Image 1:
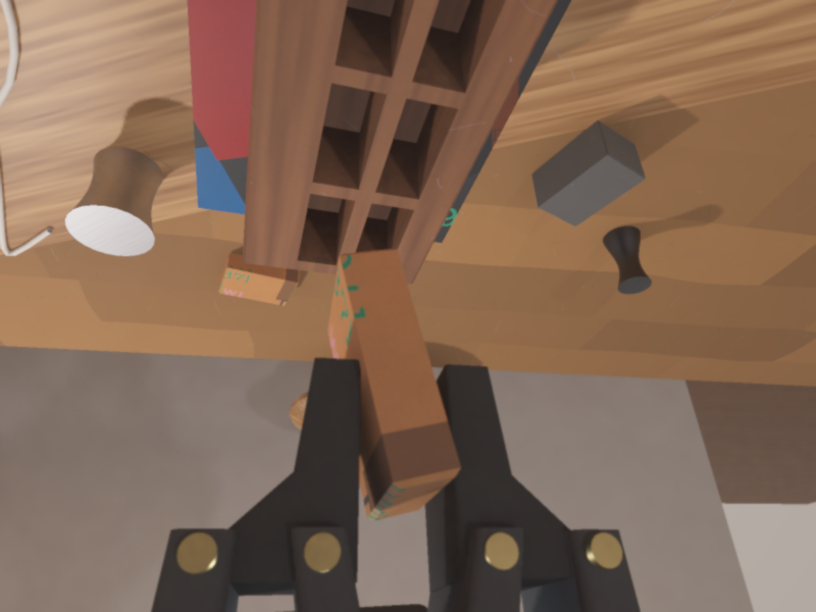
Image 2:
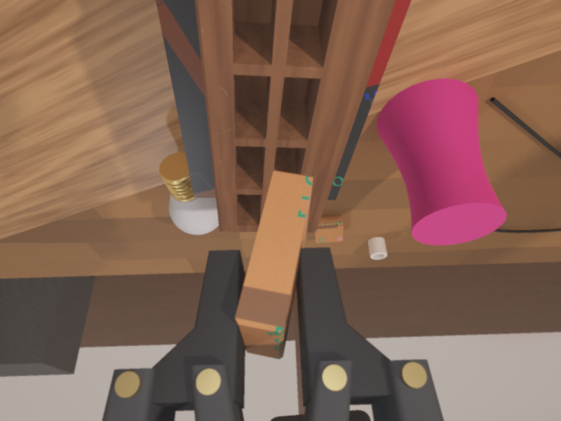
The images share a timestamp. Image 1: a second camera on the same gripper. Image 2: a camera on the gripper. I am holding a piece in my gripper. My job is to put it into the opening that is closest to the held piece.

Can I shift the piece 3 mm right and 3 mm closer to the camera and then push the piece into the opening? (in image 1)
No. That move goes the wrong way. Swing the piece's tail end 13° left and 2° closer to the camera, pivoting on its leading end. Turn it 5° clockwise, as seen from its tail end. Shift the piece 3 mm left and 3 mm closer to the camera. Then slide it straight in.
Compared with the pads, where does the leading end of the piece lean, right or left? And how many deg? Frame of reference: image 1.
left, 13°
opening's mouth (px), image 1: [346, 141]
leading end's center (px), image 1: [358, 290]
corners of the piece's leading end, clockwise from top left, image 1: [343, 253], [390, 248], [370, 319], [331, 324]
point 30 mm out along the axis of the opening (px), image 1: [342, 255]
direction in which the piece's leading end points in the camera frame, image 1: [-0.25, -0.86, 0.44]
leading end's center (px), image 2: [292, 201]
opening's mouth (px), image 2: [297, 112]
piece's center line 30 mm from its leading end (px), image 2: [269, 304]
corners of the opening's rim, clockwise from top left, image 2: [284, 76], [321, 78], [307, 140], [277, 140]
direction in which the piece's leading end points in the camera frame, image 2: [0.20, -0.83, 0.52]
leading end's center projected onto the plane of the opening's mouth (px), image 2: [287, 106]
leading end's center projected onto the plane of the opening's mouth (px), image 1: [360, 151]
